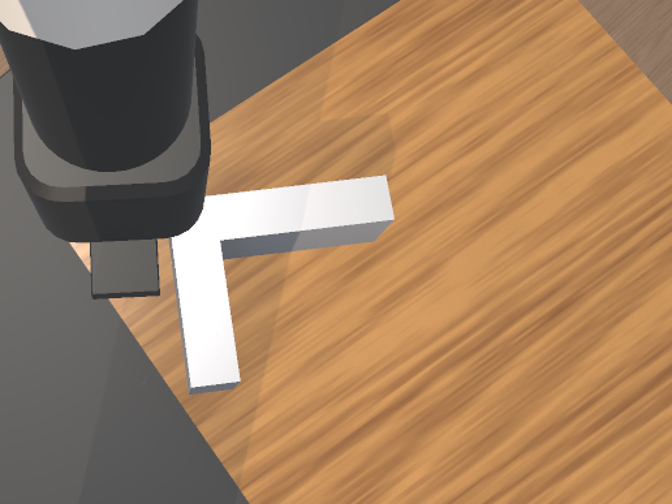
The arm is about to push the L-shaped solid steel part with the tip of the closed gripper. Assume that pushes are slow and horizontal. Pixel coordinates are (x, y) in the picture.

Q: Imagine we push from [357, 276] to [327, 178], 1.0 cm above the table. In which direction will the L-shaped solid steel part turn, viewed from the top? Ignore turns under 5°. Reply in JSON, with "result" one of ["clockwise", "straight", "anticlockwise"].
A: {"result": "anticlockwise"}
